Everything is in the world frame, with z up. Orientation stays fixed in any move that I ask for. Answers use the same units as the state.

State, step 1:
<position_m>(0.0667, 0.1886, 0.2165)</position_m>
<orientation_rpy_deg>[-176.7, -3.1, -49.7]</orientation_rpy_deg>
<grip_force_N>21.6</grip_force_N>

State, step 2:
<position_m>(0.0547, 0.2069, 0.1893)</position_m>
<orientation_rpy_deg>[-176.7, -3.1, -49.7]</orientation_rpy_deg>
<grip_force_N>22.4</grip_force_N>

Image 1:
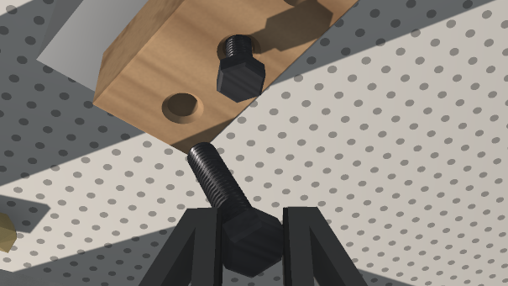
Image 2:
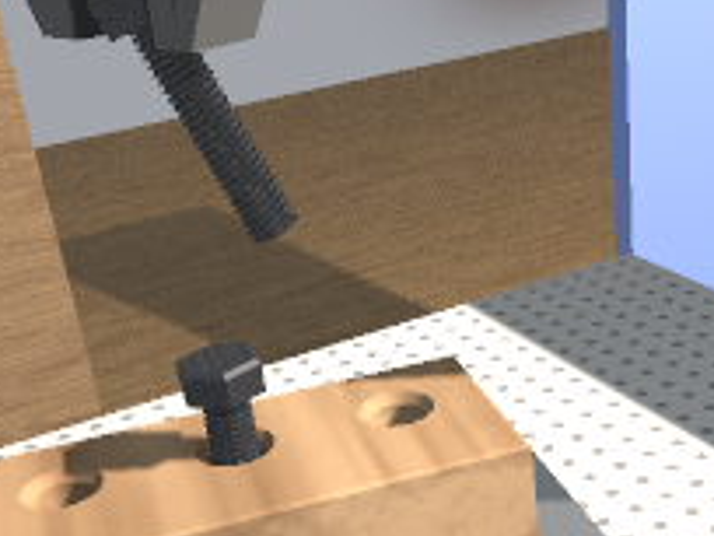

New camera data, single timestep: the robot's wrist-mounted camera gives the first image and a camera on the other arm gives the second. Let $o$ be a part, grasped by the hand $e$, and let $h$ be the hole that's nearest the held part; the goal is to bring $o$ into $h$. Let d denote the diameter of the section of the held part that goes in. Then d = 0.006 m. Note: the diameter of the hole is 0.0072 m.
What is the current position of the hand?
(0.0547, 0.2069, 0.1893)
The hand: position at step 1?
(0.0667, 0.1886, 0.2165)
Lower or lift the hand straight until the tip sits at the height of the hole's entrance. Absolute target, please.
(0.0547, 0.2069, 0.1623)
